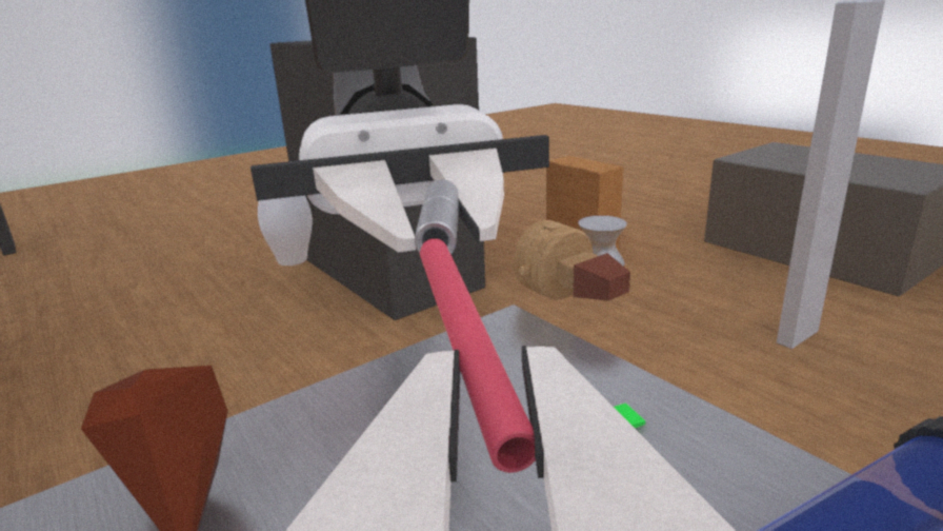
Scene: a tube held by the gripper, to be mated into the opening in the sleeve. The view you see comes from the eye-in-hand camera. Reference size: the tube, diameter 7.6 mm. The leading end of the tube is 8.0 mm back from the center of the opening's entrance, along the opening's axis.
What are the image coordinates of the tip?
x=433, y=252

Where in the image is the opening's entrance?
x=435, y=241

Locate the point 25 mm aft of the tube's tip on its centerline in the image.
x=449, y=289

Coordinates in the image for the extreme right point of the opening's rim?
x=448, y=243

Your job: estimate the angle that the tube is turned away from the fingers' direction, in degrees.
12°

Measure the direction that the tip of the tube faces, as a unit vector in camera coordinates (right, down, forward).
[-0.20, -0.37, 0.90]

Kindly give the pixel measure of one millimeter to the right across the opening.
3.5

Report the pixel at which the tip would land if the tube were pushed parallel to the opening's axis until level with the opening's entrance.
x=435, y=241

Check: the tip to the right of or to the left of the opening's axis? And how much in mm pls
0 mm

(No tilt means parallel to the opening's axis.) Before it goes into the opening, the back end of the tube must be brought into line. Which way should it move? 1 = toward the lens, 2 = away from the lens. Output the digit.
2

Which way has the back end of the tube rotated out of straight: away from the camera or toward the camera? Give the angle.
Toward the camera, 2°

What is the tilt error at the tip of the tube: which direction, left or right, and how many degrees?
Left, 11°

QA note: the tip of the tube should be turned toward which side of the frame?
Right
